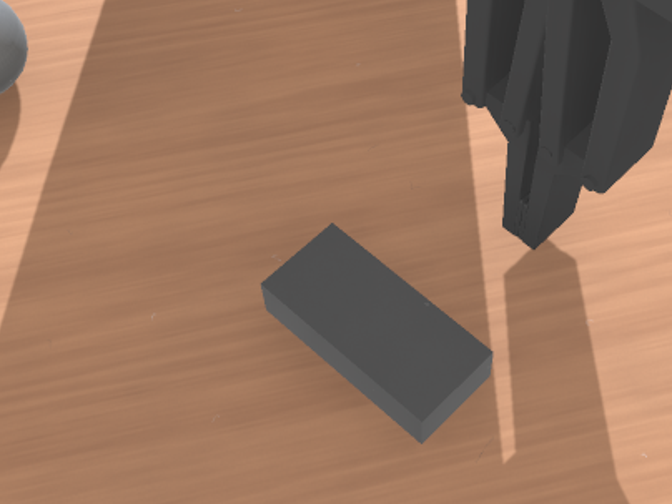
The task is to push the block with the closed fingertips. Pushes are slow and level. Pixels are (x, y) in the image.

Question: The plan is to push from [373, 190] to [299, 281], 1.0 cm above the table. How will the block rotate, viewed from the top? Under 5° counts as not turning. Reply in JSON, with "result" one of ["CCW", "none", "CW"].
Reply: {"result": "CCW"}
